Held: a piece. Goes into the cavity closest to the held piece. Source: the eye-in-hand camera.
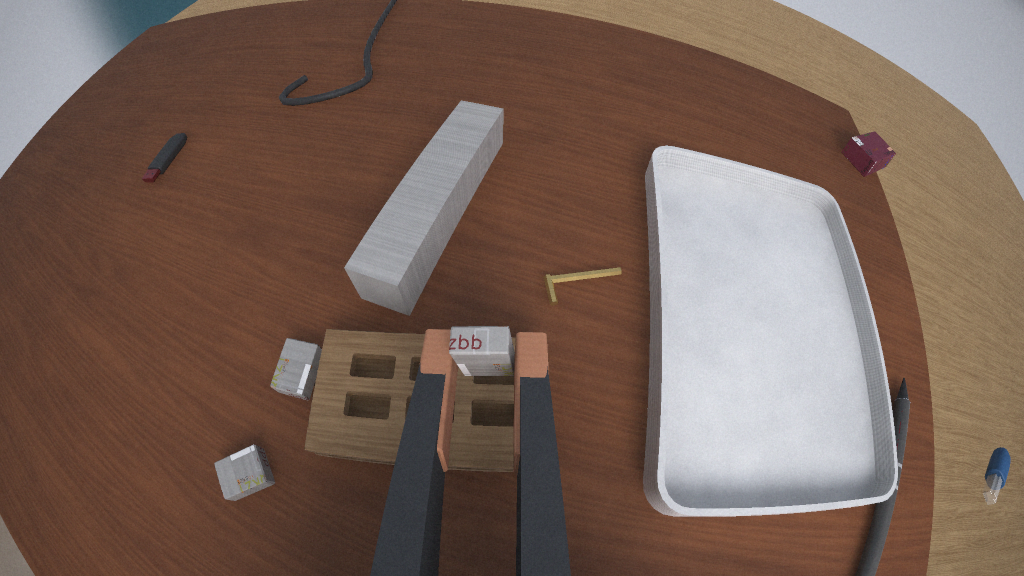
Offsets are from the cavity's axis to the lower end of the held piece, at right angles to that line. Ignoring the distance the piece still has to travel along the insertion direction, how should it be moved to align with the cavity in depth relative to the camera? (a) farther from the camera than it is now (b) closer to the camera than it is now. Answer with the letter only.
a
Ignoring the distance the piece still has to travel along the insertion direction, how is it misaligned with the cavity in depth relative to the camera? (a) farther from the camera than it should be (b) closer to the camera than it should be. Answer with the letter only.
b
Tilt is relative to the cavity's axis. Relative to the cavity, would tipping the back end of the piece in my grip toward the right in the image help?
Yes
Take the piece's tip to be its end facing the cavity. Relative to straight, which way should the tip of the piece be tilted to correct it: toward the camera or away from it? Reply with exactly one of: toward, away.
toward
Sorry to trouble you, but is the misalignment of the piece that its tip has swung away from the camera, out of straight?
Yes
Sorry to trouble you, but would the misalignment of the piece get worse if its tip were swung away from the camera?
Yes
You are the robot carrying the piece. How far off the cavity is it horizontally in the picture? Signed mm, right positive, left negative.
-2.3 mm
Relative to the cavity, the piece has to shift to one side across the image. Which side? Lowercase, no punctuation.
right
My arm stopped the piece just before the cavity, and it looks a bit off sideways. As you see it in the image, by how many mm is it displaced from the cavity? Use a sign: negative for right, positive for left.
+2.3 mm
